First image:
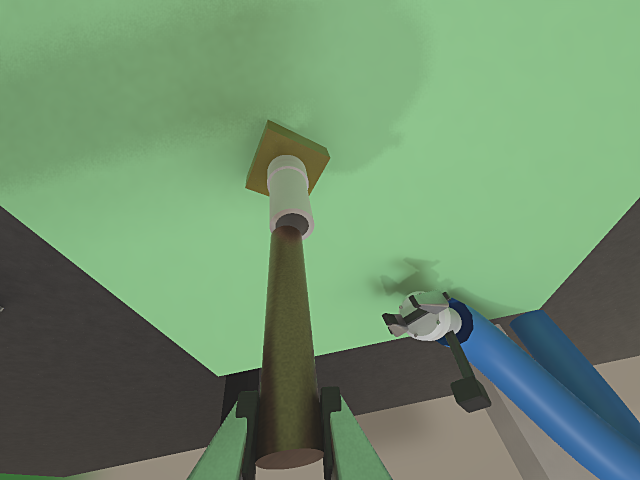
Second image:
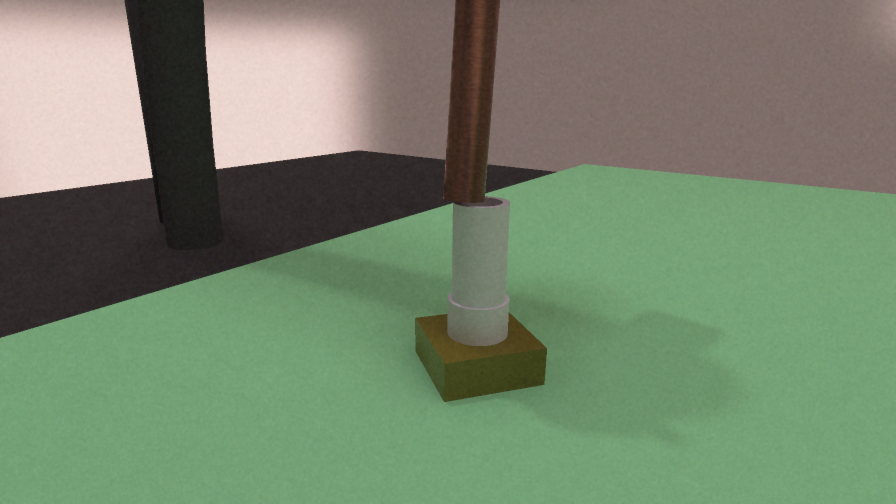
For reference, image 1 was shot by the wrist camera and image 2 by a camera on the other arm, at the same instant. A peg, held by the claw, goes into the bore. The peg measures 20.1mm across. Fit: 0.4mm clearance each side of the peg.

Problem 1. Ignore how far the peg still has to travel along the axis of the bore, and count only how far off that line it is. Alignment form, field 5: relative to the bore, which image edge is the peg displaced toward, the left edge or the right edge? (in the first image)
Left edge
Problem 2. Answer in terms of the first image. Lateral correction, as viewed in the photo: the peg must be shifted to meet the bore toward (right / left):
Right
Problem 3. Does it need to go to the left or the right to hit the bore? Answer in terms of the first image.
right
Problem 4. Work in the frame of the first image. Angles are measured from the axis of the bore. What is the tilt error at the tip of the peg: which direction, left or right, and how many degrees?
Right, 2°
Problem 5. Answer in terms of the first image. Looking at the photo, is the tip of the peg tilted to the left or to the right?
To the right.
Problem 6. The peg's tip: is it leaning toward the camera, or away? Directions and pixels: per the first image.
away
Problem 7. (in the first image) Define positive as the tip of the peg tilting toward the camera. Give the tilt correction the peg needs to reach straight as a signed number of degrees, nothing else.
6
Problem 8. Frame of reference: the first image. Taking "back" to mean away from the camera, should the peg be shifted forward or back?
forward
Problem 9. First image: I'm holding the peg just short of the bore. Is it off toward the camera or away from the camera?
It's off away from the camera.
